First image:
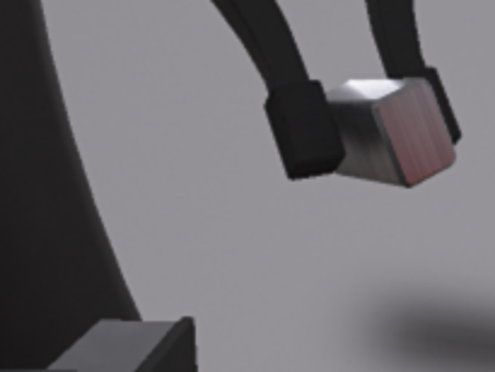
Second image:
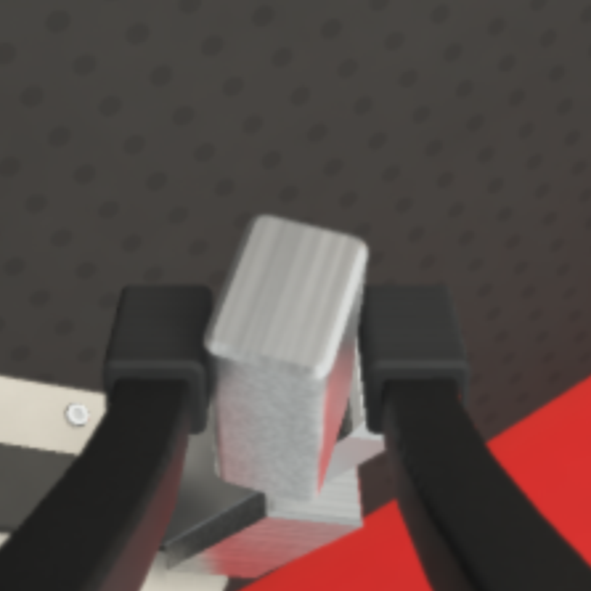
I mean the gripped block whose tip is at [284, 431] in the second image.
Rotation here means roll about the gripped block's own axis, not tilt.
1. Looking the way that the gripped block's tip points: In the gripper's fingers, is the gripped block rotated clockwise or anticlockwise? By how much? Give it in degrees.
17 degrees clockwise

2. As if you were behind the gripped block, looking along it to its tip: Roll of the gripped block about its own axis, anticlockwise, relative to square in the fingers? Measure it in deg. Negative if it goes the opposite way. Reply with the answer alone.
-17

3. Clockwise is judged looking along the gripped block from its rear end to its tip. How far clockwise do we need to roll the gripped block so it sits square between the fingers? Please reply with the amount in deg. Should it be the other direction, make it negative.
-17

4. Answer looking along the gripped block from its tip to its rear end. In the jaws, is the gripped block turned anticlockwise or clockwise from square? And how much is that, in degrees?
17 degrees anticlockwise
